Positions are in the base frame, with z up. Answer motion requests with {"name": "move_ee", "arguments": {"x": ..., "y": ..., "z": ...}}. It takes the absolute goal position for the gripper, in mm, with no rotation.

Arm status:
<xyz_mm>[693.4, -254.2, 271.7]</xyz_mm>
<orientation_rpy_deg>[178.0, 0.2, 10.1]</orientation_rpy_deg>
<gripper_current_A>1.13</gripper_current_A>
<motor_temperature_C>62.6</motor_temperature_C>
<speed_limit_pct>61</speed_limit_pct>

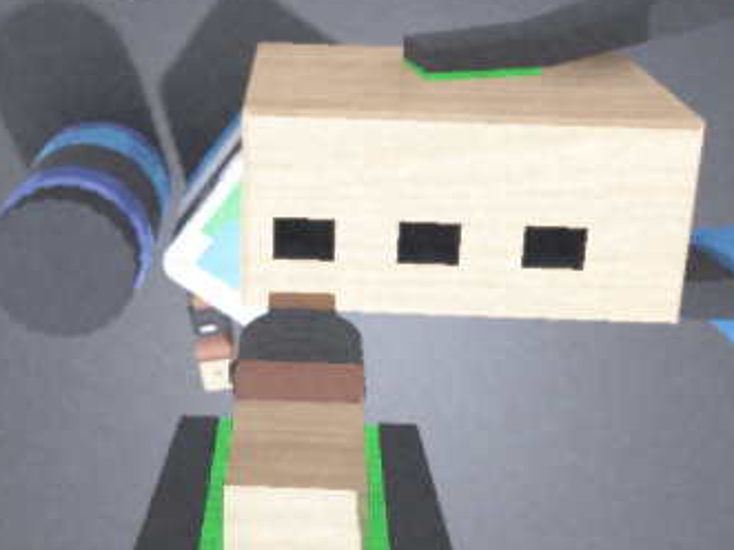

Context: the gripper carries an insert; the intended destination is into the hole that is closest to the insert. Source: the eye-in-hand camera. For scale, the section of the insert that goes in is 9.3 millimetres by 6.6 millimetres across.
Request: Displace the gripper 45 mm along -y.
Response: {"name": "move_ee", "arguments": {"x": 693.4, "y": -299.2, "z": 271.7}}
